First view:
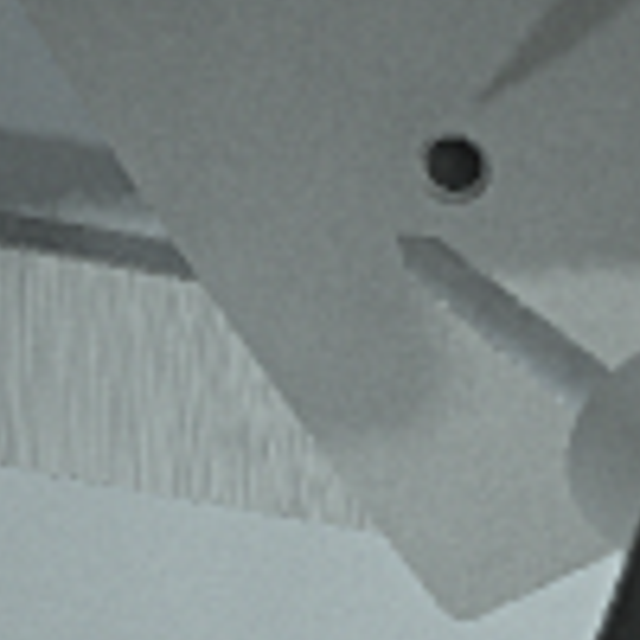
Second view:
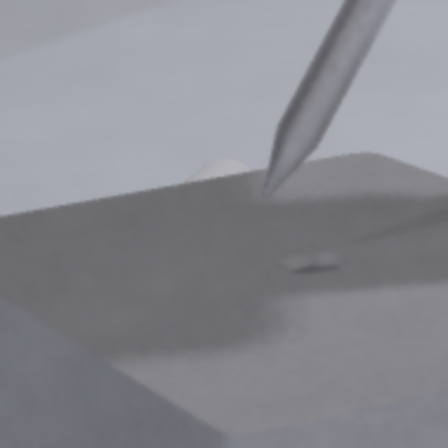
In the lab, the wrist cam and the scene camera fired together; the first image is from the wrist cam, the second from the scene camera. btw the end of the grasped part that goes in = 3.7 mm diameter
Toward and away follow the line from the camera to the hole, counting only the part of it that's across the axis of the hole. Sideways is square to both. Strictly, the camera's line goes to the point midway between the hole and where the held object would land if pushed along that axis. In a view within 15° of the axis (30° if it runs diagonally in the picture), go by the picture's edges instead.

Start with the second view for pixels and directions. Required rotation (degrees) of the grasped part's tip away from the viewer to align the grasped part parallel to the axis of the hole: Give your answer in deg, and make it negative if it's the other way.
+2
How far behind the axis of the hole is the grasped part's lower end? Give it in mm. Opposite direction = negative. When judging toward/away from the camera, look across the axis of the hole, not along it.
-3
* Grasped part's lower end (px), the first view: [399, 237]
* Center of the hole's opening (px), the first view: [452, 168]
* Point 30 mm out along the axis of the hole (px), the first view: [384, 346]
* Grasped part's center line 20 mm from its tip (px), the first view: [505, 323]
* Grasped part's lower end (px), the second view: [265, 196]
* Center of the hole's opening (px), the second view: [315, 262]
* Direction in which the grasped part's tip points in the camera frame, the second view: [-0.48, 0.86, 0.19]
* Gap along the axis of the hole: 7 mm
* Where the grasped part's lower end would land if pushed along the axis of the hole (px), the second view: [271, 274]
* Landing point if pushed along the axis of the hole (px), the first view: [414, 202]
